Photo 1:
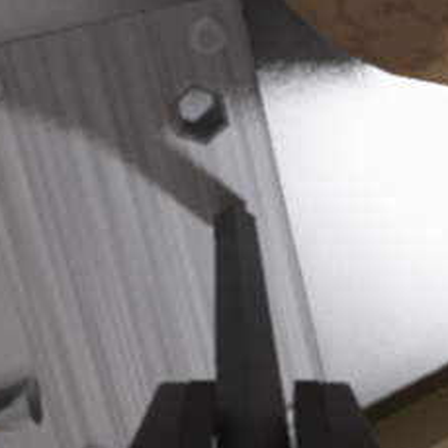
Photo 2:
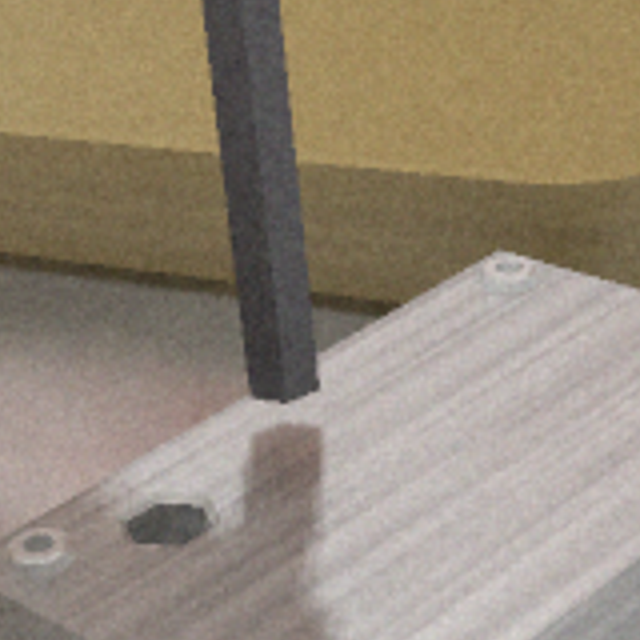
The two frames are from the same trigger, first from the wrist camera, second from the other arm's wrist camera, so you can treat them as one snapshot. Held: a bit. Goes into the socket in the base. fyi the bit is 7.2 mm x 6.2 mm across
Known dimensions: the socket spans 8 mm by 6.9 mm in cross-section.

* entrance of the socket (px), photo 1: (199, 115)
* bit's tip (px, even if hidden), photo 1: (234, 226)
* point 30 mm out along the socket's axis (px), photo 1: (186, 157)
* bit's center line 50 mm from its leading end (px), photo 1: (245, 363)
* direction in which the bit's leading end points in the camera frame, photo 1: [-0.04, -0.24, 0.97]
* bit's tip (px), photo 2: (284, 388)
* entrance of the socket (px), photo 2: (168, 518)
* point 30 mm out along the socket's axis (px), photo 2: (127, 194)
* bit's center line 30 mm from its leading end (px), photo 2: (247, 64)
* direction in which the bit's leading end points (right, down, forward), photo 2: [0.14, 0.85, 0.50]
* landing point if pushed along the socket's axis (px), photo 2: (288, 432)
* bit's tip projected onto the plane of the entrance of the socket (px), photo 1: (234, 218)

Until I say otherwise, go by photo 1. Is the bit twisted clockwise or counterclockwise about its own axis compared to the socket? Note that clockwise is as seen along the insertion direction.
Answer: clockwise

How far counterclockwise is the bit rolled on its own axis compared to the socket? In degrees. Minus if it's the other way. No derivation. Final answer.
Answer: -13

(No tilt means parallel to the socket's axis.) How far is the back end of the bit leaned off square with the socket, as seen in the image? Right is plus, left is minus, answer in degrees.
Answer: 2°

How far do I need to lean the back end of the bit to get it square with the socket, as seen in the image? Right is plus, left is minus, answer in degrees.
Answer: -2°

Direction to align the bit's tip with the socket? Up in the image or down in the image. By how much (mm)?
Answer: up, 16 mm

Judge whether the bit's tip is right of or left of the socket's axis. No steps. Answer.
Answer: right

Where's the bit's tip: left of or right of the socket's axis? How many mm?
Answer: right, 5 mm

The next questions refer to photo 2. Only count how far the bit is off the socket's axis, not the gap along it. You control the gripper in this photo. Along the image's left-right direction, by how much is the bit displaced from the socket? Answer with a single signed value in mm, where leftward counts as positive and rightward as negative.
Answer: -11 mm
